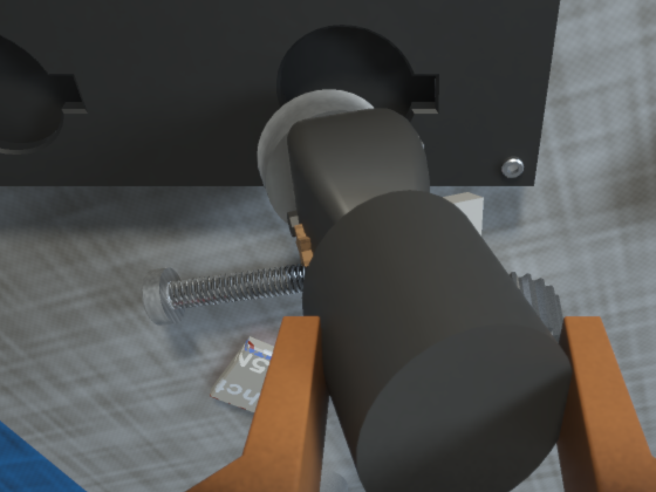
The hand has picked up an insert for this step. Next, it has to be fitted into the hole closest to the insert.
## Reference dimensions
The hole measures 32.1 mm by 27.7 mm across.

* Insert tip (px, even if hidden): [323, 151]
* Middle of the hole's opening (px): [347, 94]
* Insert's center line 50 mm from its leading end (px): [400, 301]
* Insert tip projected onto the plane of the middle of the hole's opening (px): [327, 124]
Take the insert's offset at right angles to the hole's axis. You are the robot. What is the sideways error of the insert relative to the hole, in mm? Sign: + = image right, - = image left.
-3 mm
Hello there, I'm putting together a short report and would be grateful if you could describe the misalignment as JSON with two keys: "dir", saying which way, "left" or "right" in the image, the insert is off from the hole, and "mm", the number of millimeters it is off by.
{"dir": "left", "mm": 3}
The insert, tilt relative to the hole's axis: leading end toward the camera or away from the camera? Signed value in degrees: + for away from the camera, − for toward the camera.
+8
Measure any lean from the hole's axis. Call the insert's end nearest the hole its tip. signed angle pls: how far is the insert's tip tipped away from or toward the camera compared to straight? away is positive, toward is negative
+8°
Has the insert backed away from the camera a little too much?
Yes
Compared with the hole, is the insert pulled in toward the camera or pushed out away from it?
Pushed out
